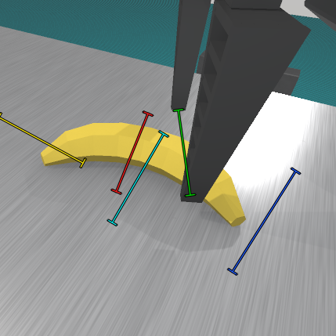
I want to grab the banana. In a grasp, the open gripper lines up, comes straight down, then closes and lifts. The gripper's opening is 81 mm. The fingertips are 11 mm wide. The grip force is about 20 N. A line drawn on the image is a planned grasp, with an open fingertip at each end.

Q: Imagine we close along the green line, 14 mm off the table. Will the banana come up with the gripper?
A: No
